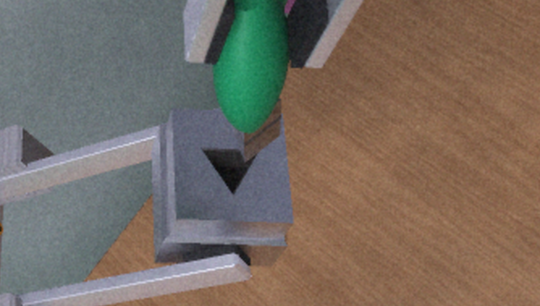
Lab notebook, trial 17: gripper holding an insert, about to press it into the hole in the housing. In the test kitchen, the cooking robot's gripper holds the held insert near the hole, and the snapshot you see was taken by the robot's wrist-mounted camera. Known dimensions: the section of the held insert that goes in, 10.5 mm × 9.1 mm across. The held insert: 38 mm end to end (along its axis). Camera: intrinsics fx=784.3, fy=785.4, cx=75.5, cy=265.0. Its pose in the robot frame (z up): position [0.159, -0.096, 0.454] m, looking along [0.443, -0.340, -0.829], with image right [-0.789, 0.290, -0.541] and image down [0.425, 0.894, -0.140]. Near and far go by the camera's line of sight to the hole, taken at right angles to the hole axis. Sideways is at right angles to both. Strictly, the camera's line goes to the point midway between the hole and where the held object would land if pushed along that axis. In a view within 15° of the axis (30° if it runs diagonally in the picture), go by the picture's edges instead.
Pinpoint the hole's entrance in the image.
x=231, y=164
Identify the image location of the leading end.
x=252, y=142
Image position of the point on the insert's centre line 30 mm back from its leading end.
x=251, y=31
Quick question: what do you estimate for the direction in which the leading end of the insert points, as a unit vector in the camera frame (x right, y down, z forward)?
[0.19, 0.55, 0.81]
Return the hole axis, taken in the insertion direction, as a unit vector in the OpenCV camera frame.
[-0.06, 0.37, 0.93]
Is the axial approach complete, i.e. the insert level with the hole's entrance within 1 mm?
No
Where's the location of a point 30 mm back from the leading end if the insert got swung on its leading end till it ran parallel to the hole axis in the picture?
x=296, y=55
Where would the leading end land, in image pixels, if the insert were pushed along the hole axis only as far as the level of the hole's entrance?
x=232, y=180
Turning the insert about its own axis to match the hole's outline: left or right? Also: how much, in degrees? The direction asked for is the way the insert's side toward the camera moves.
Right, 20 deg
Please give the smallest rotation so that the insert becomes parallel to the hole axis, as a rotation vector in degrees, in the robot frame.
[-13, -10, -10]
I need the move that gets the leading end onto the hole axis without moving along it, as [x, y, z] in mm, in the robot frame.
[-0.9, -4.1, -0.7]
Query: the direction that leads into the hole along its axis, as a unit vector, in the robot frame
[0.61, 0.00, -0.79]
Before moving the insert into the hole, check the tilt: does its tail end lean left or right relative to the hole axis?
Left
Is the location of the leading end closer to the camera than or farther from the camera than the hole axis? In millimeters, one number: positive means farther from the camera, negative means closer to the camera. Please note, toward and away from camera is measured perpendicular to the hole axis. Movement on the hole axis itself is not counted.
-3.8
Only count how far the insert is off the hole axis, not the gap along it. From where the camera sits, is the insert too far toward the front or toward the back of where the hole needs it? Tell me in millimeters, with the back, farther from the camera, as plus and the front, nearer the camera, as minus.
-3.8 mm
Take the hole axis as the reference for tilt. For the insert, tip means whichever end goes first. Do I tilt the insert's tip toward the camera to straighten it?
No.
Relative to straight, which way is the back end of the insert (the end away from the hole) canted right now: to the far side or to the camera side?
Far side
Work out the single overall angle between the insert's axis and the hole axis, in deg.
19 deg
